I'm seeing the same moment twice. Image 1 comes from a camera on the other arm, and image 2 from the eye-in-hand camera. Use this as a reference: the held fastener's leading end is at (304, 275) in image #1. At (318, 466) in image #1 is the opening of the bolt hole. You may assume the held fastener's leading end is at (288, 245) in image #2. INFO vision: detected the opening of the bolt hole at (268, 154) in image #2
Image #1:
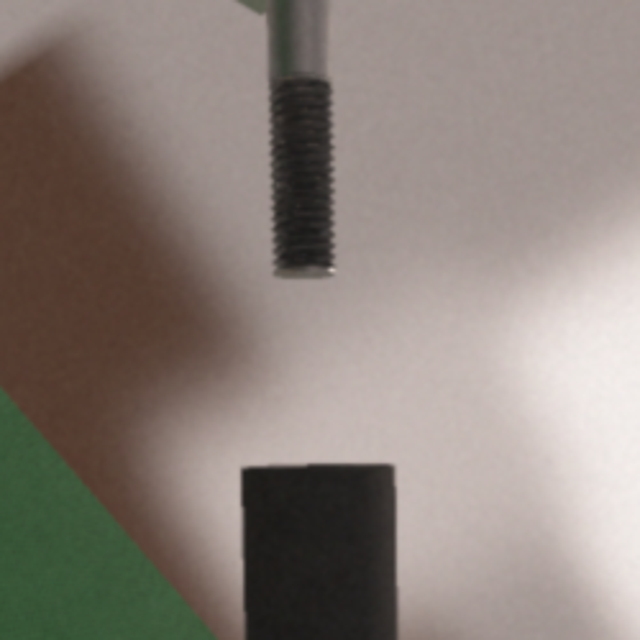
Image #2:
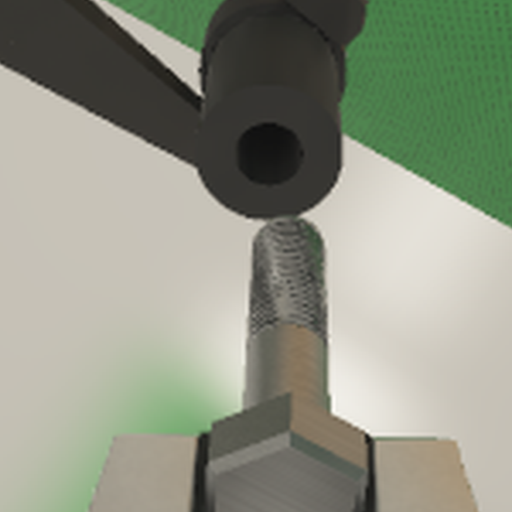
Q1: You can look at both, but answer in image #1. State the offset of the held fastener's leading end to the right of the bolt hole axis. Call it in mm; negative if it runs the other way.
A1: -1.2
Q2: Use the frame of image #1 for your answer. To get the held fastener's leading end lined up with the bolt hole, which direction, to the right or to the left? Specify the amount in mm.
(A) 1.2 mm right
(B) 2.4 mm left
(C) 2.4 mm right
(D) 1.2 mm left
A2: A
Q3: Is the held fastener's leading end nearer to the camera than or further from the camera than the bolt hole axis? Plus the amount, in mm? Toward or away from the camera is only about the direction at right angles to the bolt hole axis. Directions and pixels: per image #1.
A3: further, 2.4 mm
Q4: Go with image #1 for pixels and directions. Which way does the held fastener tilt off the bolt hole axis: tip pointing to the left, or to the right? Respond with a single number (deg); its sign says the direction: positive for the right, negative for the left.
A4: 0.0
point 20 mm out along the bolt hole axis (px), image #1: (314, 297)
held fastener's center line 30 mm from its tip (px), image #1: (299, 18)
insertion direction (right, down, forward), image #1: [0.02, 1.00, 0.09]
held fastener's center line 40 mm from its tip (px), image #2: (285, 477)
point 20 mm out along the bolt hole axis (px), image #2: (265, 228)
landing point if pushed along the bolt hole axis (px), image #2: (290, 158)
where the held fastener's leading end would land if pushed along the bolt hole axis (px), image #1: (308, 465)
